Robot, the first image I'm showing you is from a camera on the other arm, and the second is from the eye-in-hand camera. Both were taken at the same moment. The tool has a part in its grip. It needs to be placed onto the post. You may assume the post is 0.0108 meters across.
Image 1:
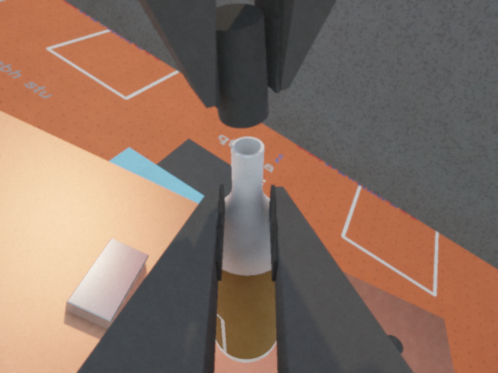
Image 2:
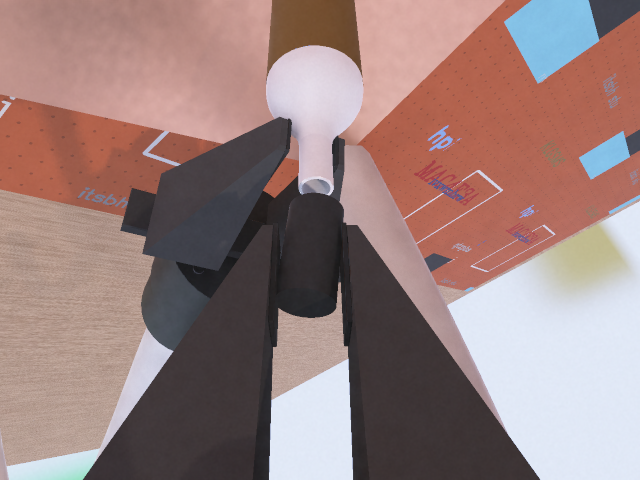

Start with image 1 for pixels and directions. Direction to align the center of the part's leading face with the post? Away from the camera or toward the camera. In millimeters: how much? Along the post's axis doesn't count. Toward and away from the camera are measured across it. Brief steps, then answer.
Image 1: leading end at (243, 113), post at (247, 146)
Image 2: leading end at (316, 209), post at (316, 188)
Let g be the gap along the axis, d the offset away from image 1's camera, and s the offset to the right in image 1
s ≈ -1.3 mm
In image 1 it looks 10.3 mm out along the axis: 0.79 g + 0.62 d = 10.3
In image 2 it looks 6.2 mm out along the axis: 0.76 g - 0.59 d + 0.28 s = 6.2
Solving: g = 10.8 mm, d = 2.8 mm
So: Toward, 2.8 mm
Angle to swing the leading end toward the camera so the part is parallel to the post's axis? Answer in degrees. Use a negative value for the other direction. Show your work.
Leading end at (243, 113)
30 mm back along its center line: (232, 18)
If it were straight, that would be at (243, 16)
The difference has a component of 2.2 px toward the camera
At about 1.46 px/mm, that's 2.2 / 1.46 = 1.5 mm
Its tail end leans asin(1.5 / 30) = 3° that way, so its leading end points away from the camera
So: 3
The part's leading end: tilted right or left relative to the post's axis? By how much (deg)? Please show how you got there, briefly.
Leading end at (243, 113)
30 mm back along its center line: (232, 18)
If it were straight, that would be at (243, 16)
The difference has a component of 11.1 px left
At about 3.85 px/mm, that's 11.1 / 3.85 = 2.9 mm
Its tail end leans asin(2.9 / 30) = 6° that way, so its leading end points right
So: Right, 6 degrees
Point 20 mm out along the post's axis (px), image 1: (248, 92)
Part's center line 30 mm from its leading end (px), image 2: (305, 301)
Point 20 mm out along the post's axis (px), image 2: (316, 241)
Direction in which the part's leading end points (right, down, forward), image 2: [0.10, -0.81, 0.58]
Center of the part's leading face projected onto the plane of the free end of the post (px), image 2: (316, 181)
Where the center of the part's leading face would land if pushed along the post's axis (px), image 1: (243, 140)
